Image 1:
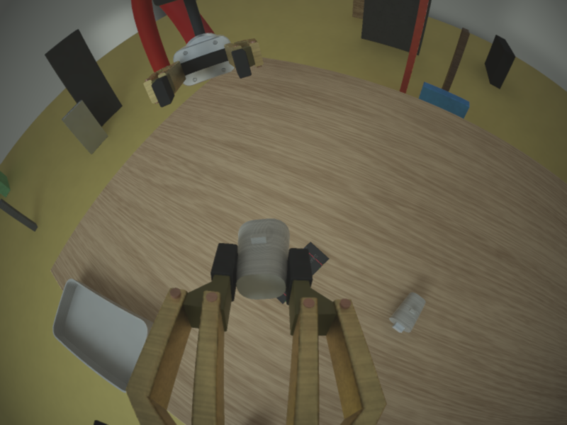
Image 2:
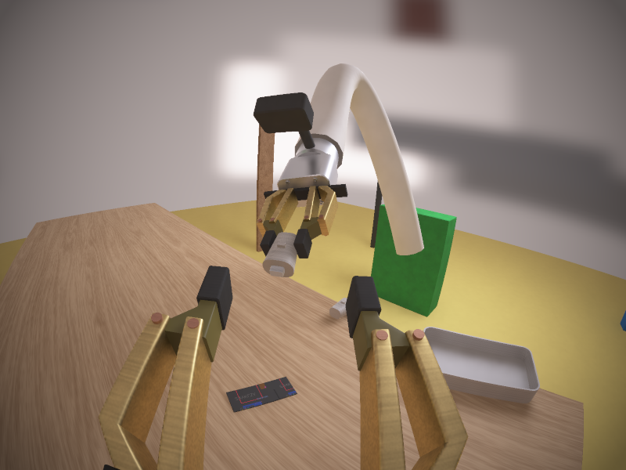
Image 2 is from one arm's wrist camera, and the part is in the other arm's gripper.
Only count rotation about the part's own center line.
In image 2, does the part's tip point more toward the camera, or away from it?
Toward
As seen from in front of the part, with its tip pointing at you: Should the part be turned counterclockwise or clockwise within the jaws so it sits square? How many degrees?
12 deg counterclockwise
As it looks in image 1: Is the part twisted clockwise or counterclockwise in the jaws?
Counterclockwise
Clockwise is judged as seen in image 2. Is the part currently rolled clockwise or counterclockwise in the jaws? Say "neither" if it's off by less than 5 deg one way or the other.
Clockwise
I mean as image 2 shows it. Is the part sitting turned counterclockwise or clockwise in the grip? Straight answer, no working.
Clockwise
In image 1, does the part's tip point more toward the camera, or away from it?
Away
